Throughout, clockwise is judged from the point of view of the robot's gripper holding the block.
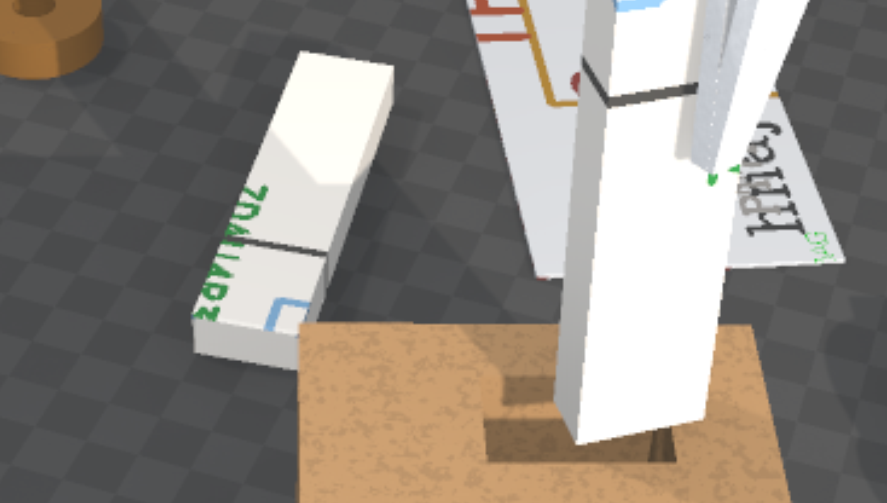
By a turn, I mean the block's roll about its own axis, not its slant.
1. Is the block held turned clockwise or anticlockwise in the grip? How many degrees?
Clockwise, 24 degrees

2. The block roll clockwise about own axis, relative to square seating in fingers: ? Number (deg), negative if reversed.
24
